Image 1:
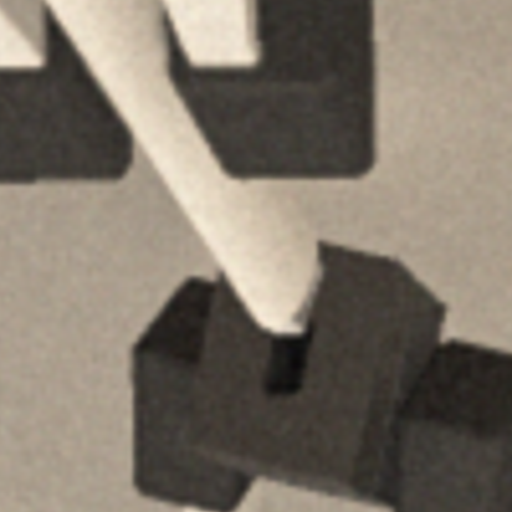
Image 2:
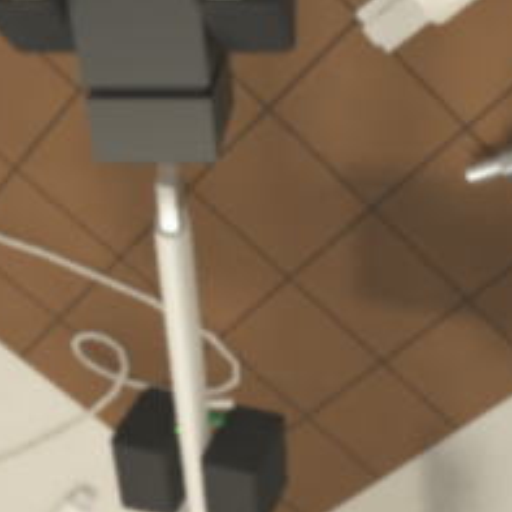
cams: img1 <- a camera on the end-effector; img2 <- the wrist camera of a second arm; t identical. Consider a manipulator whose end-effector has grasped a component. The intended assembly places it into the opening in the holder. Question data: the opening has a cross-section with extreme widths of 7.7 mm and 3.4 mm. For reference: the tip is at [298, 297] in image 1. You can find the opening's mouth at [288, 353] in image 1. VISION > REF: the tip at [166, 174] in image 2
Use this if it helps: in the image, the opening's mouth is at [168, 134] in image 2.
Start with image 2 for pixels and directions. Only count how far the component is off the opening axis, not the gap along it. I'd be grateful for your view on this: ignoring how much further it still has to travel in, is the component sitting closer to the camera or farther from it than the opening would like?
farther
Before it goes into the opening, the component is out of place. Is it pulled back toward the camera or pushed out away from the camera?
Pushed out
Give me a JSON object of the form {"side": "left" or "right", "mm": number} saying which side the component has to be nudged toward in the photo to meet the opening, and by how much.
{"side": "right", "mm": 1.0}
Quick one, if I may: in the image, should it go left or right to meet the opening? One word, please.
right
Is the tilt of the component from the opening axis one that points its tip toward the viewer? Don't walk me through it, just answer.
yes
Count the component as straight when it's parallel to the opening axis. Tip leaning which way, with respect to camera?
Toward the camera.
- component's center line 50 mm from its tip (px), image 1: [162, 62]
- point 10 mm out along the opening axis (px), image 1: [258, 333]
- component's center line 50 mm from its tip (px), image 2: [196, 448]
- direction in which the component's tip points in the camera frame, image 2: [0.06, -0.71, -0.71]
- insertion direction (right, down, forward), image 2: [0.01, -0.78, -0.62]
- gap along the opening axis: 7.1 mm
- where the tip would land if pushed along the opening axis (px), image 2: [159, 122]
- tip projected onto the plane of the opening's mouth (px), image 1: [318, 312]
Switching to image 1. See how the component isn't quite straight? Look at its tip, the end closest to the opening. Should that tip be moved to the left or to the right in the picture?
Right
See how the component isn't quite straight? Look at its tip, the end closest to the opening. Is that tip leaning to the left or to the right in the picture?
Left
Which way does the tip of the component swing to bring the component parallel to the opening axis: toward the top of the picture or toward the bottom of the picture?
up
